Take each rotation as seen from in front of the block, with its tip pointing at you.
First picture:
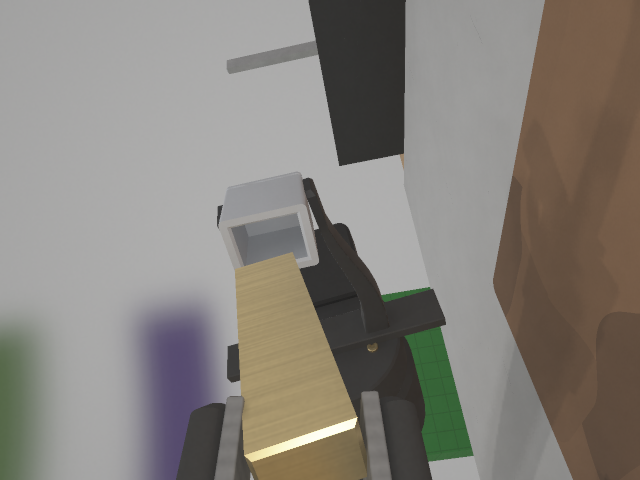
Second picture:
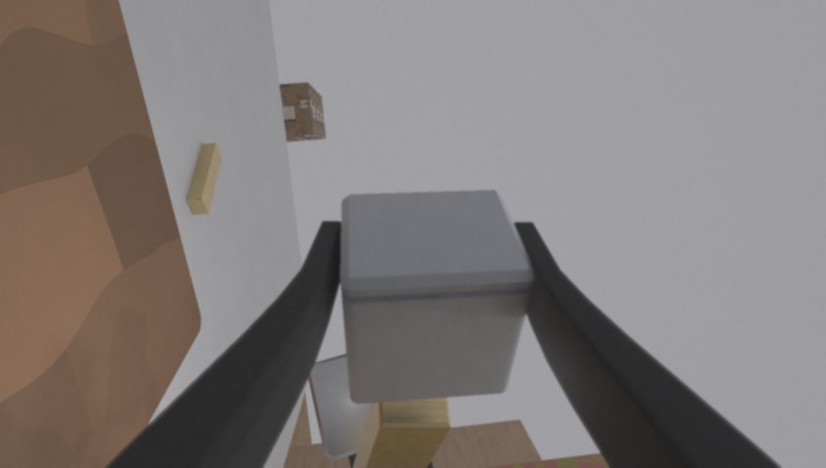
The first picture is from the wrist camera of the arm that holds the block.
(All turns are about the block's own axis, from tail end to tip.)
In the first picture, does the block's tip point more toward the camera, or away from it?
Away
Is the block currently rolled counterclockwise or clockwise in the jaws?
Clockwise
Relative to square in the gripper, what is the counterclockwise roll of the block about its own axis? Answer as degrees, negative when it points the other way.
-12
